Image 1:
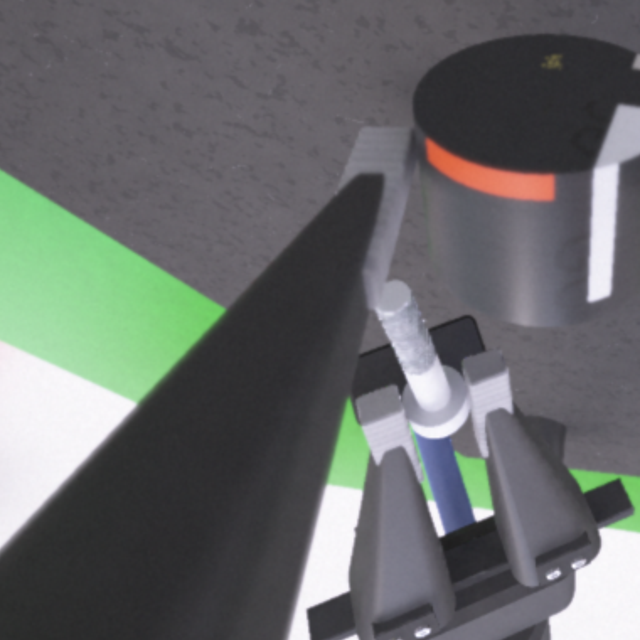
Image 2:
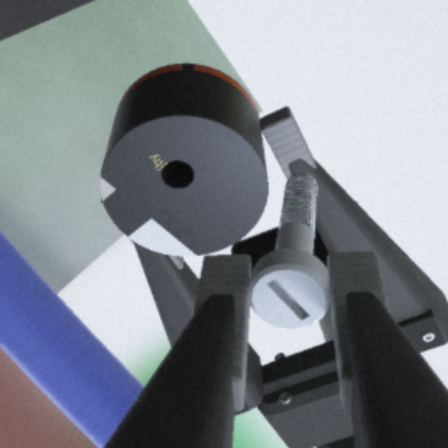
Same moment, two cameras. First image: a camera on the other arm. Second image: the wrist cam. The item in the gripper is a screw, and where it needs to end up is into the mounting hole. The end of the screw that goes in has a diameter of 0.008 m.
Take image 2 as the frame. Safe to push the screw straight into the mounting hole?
No. Swing the screw's rear end 9 deg right and 6 deg away from the camera, pivoting on its tip. Shift the screw 31 mm left and 2 mm away from the camera. Then slide it straight in.
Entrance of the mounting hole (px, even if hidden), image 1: (539, 217)
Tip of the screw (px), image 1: (392, 295)
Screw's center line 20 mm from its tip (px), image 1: (414, 349)
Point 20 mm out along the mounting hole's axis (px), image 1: (540, 289)
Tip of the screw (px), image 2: (301, 186)
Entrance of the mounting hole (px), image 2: (177, 174)
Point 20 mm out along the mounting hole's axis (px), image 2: (174, 220)
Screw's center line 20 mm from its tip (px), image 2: (296, 228)
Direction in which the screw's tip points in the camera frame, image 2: [0.12, -0.54, 0.84]
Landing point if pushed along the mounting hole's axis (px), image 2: (296, 162)
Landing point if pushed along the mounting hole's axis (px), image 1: (385, 253)
